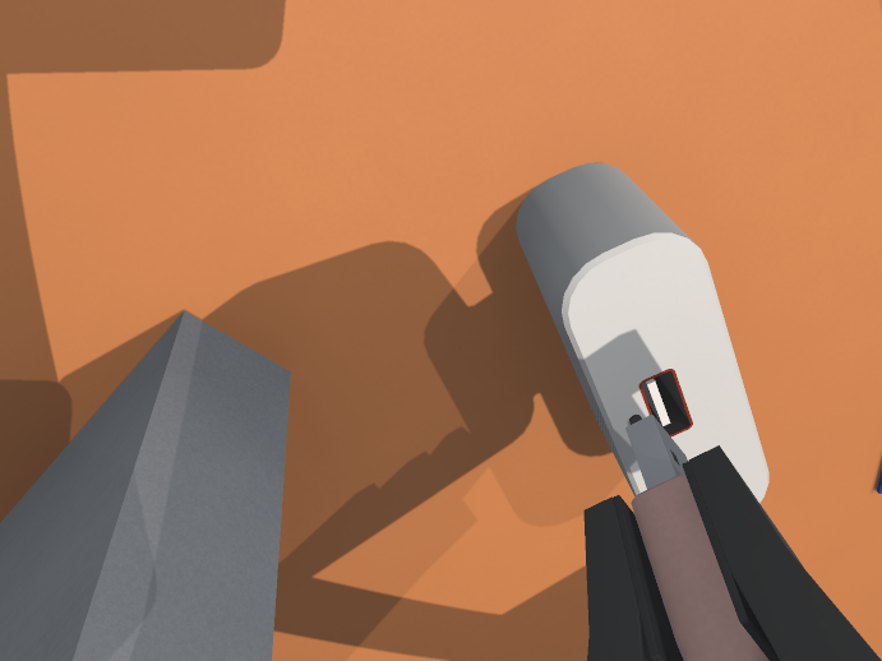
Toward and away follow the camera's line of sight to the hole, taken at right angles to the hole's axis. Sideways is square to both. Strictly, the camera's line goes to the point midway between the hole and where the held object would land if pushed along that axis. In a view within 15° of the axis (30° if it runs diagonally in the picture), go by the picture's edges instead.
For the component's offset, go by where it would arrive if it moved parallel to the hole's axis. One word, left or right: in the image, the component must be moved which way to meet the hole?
right
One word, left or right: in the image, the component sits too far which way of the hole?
left
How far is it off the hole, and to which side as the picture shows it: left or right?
4.2 mm to the left
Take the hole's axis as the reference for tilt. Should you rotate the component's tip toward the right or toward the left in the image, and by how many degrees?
Toward the left, 8.0°
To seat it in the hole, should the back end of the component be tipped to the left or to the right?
right
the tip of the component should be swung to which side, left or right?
left
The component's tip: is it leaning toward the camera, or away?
toward
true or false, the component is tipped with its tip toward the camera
true
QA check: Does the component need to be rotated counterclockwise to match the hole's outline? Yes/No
No
